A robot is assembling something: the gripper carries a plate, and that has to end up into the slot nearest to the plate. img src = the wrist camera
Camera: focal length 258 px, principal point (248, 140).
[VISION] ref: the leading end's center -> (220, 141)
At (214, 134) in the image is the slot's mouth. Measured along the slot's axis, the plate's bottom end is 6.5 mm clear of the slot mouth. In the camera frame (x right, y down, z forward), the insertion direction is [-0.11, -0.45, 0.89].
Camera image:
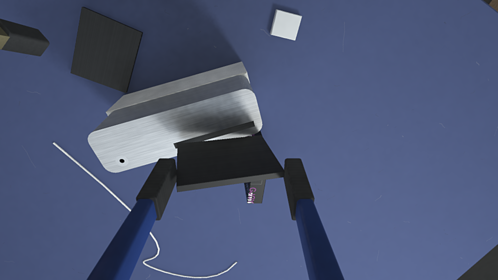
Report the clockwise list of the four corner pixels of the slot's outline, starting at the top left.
(173, 143), (253, 120), (255, 126), (175, 148)
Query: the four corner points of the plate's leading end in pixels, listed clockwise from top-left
(177, 143), (261, 134), (261, 139), (178, 148)
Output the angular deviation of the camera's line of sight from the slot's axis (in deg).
25.7
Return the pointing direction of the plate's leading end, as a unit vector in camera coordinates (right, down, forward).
[-0.23, -0.44, 0.87]
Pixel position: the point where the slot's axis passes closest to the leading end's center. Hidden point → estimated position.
(214, 138)
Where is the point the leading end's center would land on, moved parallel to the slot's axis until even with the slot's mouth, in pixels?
(220, 137)
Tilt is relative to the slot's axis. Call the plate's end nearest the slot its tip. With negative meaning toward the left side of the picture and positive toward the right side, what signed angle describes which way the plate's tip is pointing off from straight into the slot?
-6.7°
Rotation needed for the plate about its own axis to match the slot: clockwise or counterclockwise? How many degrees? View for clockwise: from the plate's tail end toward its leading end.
14.4° counterclockwise
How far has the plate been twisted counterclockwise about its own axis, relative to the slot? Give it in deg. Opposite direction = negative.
-14.4
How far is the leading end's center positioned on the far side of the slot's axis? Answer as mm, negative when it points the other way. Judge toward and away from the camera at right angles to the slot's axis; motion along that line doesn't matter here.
2.7
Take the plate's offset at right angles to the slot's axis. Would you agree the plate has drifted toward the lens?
No
